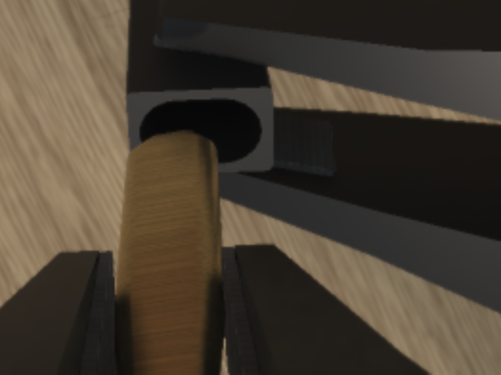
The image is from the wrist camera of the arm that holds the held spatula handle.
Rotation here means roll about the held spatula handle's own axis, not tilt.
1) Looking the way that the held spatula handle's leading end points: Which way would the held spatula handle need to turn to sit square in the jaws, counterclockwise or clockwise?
clockwise
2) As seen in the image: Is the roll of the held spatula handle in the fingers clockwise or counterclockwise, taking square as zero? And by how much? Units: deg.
counterclockwise, 11°
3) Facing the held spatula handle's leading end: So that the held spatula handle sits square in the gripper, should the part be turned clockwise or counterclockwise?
counterclockwise
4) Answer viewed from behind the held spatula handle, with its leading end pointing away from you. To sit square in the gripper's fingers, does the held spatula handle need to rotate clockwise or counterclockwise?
clockwise
